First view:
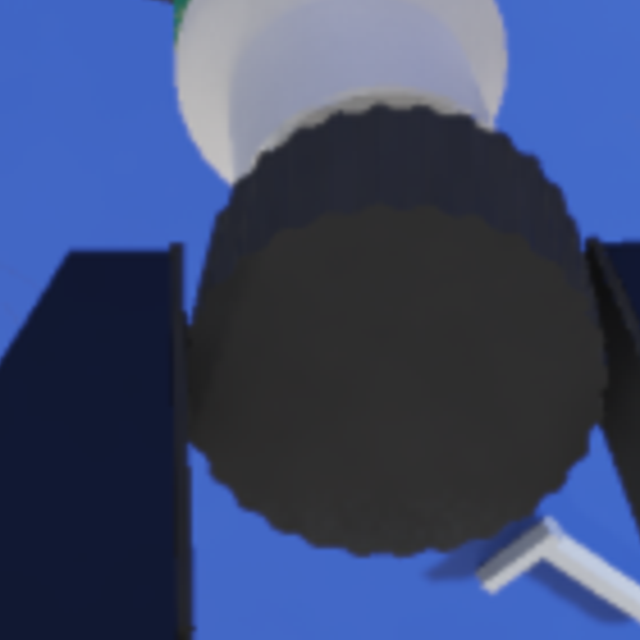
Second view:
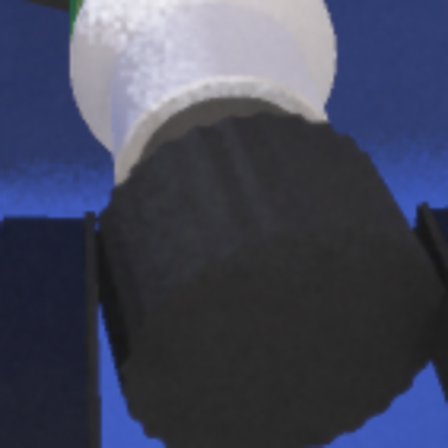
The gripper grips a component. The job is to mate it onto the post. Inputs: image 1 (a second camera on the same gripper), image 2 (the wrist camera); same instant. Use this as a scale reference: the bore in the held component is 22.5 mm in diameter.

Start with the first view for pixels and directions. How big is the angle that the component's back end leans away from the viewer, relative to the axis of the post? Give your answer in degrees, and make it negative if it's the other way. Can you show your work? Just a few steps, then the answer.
Leading end at [394, 276]
10 mm back along its center line: [393, 352]
If it were straight, that would be at [415, 364]
The difference has a component of 15.1 px toward the viewer
At about 12.0 px/mm, that's 15.1 / 12.0 = 1.3 mm
Its back end leans asin(1.3 / 10) = 7° that way, so its leading end points away from the viewer
=> -7
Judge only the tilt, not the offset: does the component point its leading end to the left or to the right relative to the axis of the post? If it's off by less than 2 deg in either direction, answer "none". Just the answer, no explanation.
right
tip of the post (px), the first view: [377, 211]
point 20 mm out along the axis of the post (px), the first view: [416, 376]
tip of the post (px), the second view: [228, 176]
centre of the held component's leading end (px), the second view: [239, 236]
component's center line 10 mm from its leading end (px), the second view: [271, 313]
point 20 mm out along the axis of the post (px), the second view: [255, 307]
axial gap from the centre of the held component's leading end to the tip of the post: 9.2 mm
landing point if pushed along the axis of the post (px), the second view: [227, 180]
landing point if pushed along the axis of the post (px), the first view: [377, 206]
